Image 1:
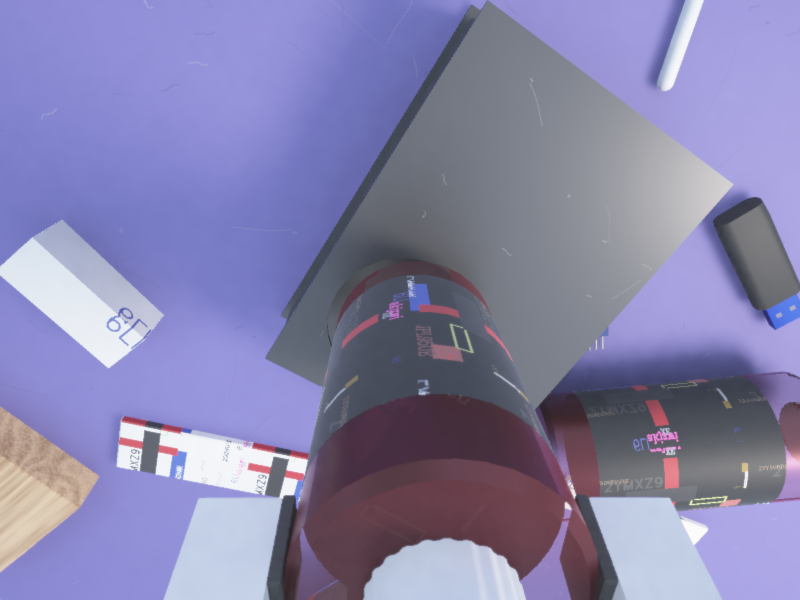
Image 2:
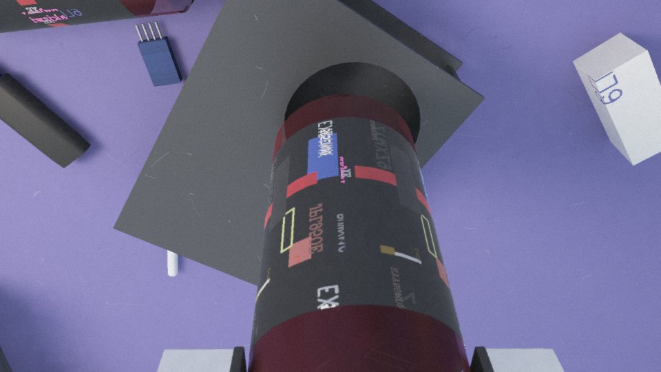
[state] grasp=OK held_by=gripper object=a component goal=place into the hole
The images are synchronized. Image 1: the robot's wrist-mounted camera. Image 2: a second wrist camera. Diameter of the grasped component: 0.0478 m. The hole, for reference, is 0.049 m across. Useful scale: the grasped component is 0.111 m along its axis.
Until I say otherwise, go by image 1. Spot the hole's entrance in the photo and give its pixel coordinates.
x=402, y=328
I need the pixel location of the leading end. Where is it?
x=414, y=333
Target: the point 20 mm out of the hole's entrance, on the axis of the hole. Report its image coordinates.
x=403, y=360
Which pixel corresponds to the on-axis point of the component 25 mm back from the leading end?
x=418, y=371
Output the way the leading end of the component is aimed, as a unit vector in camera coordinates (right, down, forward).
[-0.02, -0.35, 0.94]
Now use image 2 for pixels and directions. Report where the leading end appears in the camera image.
x=343, y=151
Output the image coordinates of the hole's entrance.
x=352, y=127
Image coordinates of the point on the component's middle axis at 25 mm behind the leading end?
x=346, y=201
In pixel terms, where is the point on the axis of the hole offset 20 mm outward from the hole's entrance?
x=355, y=157
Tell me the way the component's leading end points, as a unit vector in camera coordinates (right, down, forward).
[-0.02, -0.66, 0.75]
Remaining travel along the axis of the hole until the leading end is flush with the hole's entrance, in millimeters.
10.6 mm
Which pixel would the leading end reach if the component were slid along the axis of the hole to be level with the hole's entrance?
x=342, y=136
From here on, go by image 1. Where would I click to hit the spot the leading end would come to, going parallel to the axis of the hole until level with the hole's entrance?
x=412, y=318
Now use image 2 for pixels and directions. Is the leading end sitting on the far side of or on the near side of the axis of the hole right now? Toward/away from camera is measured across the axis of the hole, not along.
far side
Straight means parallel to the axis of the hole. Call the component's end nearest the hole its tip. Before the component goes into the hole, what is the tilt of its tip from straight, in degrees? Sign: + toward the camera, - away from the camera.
+4.9°
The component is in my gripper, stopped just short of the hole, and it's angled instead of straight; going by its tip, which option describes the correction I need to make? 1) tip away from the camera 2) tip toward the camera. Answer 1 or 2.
1
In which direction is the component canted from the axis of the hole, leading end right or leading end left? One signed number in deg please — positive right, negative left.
0.6
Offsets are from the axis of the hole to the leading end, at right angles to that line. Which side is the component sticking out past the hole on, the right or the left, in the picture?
left
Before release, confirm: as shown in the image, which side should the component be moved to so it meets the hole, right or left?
Right
